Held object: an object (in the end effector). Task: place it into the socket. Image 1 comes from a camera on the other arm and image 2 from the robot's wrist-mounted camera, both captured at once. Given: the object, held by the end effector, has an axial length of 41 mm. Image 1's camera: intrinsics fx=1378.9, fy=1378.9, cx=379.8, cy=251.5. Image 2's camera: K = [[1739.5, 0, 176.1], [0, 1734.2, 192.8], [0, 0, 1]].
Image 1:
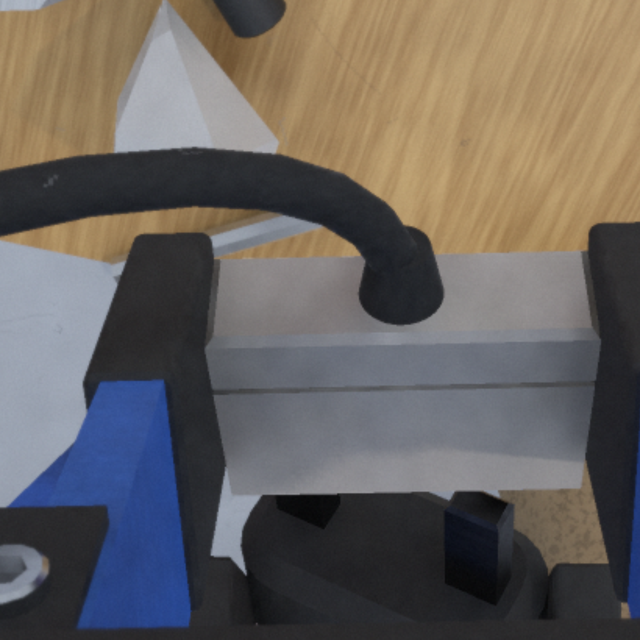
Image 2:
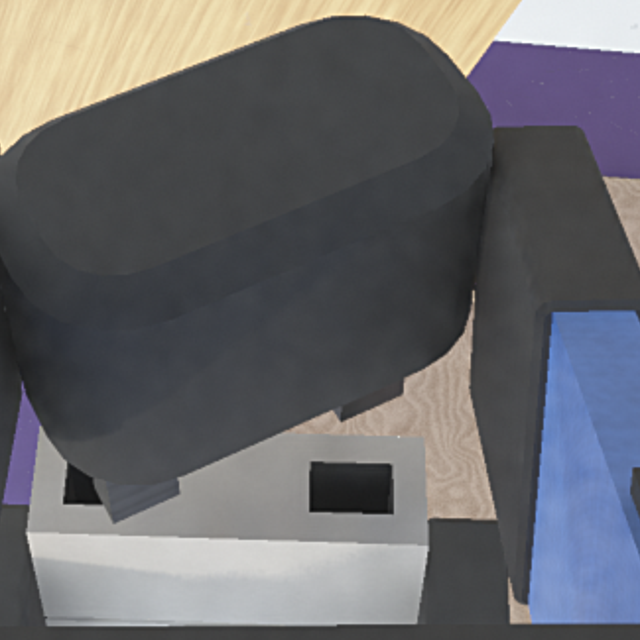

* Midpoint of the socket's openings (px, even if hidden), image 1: (404, 447)
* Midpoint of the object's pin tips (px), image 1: (386, 465)
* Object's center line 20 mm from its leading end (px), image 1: (392, 565)
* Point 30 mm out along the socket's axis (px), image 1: (408, 595)
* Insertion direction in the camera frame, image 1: [-0.03, -0.69, -0.72]
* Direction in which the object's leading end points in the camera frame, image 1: [-0.04, -0.70, -0.71]
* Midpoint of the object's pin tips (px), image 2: (251, 443)
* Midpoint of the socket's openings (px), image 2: (228, 484)
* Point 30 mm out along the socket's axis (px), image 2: (222, 286)
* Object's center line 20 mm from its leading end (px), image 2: (245, 313)
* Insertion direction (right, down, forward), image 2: [0.04, 0.64, 0.77]
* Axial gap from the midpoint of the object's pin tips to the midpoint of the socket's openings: 5.0 mm
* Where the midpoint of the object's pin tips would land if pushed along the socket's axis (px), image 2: (251, 472)
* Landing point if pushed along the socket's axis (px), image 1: (385, 437)

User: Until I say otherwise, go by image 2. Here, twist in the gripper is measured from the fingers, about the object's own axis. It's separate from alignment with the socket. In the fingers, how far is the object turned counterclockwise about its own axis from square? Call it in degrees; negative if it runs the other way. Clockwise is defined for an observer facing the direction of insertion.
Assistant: 26

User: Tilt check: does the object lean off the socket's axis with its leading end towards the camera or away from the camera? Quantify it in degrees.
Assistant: 1 deg away

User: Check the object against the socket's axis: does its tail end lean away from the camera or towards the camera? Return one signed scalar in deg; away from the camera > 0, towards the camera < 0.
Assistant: -1

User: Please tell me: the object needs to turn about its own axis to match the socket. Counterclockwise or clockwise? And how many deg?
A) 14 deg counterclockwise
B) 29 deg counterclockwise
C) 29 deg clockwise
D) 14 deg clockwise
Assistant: C

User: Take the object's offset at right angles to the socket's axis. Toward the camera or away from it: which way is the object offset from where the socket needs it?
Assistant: Away

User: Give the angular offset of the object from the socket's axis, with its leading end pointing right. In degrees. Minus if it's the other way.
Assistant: 1

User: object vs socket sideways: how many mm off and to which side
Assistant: 2.1 mm, right

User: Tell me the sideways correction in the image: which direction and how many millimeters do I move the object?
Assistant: Left, 2.1 mm

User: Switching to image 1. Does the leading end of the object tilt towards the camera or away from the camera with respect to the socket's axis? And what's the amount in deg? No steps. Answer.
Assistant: 1 deg away

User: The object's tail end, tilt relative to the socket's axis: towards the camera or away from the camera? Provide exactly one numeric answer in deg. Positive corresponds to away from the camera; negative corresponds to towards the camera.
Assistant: -1

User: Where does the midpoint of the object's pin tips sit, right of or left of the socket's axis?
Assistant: Left

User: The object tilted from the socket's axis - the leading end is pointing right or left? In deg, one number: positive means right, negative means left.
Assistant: -1
